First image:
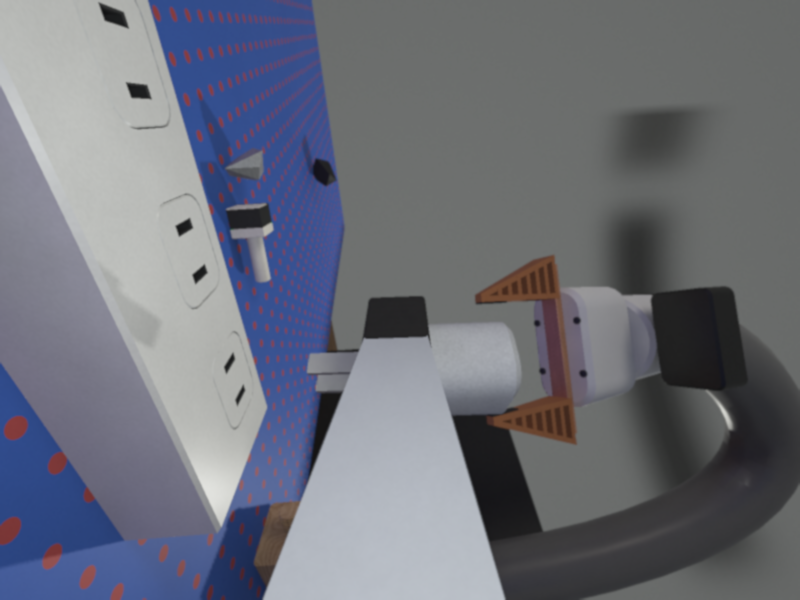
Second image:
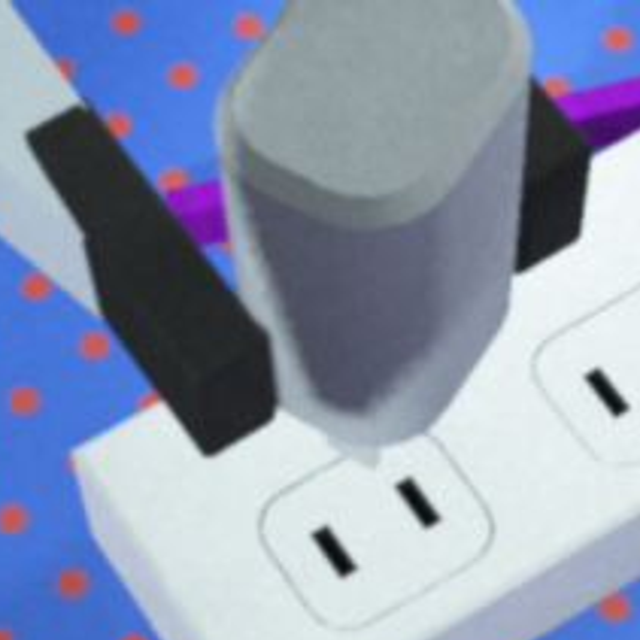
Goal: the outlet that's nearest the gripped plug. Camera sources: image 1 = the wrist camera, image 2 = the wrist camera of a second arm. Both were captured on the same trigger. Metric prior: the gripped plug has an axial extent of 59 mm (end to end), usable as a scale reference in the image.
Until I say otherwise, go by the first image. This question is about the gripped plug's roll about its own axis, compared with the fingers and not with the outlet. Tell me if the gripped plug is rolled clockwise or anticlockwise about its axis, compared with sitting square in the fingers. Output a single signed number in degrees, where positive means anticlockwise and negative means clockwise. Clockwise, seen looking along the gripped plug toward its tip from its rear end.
+25

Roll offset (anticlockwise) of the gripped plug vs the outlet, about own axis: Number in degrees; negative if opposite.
+25

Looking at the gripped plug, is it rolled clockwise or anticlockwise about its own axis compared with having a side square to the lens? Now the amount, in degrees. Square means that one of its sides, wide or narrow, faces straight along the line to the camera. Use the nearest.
26° clockwise

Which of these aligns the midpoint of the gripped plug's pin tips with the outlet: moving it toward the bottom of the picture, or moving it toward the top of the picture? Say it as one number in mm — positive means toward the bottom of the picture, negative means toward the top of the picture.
0.0

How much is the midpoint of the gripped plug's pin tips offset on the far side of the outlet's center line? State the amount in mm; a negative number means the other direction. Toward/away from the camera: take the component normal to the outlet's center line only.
-2.5

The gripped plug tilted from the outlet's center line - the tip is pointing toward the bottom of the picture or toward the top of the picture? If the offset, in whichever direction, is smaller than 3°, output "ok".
ok

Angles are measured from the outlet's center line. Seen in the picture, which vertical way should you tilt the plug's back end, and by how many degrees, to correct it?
Up, 2°
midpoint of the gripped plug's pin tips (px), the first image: (312, 373)
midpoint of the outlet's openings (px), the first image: (235, 379)
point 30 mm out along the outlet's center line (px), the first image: (331, 372)
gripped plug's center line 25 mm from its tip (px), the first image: (394, 371)
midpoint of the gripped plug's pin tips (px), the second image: (382, 413)
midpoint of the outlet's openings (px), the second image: (376, 527)
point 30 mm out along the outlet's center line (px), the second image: (381, 409)
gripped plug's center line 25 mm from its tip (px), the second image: (379, 291)
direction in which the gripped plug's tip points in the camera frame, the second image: [0.05, 0.31, 0.95]
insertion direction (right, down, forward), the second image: [0.01, 0.30, 0.95]
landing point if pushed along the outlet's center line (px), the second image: (377, 509)
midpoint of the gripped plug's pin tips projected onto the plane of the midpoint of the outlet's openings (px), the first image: (231, 379)

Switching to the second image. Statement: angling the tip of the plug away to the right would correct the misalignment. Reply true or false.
false

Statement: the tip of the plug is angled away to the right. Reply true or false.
true
